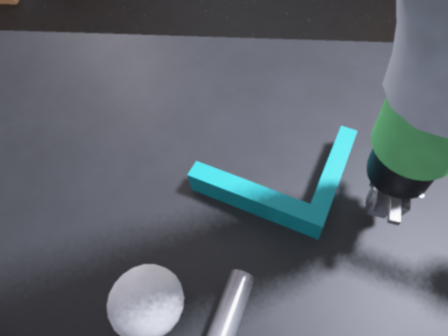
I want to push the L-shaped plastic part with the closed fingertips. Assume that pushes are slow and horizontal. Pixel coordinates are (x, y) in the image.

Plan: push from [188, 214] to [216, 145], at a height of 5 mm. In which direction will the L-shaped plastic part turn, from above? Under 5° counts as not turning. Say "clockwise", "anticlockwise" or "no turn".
clockwise
